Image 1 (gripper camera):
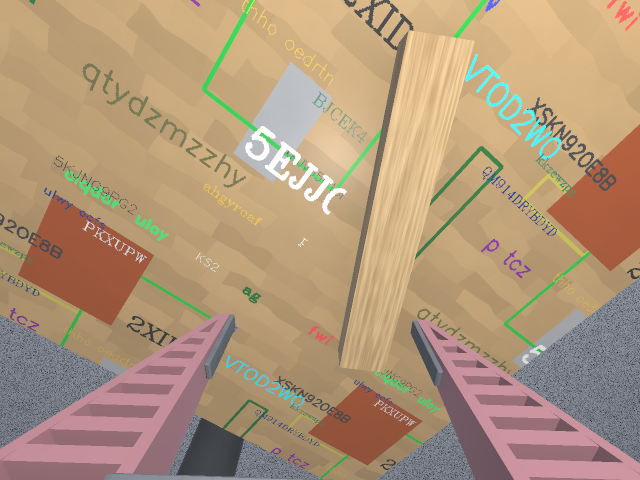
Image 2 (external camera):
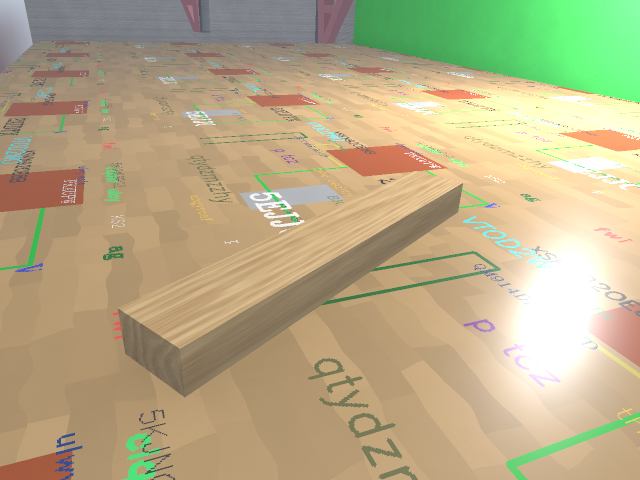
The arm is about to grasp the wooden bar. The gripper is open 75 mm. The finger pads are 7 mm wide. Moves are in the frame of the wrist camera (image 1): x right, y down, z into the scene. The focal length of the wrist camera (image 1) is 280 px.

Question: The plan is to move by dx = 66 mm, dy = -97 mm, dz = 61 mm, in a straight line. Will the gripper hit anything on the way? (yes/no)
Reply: no

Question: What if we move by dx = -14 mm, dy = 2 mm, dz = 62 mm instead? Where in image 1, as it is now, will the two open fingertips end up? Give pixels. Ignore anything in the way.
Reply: (242, 295) and (357, 299)

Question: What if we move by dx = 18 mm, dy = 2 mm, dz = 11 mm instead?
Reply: (281, 317) and (443, 323)

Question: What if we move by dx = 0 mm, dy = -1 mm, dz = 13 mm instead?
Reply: (243, 309) and (402, 315)

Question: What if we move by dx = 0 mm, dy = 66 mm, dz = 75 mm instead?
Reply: (267, 384) and (376, 387)

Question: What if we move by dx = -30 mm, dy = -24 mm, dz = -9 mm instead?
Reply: (151, 265) and (341, 272)

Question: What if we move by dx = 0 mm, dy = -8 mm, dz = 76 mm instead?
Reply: (268, 278) and (375, 281)

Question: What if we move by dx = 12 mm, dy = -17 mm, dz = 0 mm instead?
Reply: (263, 280) and (438, 286)
